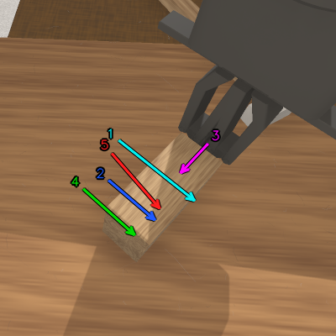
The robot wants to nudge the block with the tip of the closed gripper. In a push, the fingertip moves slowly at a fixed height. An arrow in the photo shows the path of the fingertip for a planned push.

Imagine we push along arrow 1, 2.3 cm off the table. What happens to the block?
It slides, and turns clockwise by about 55° (seen from above).
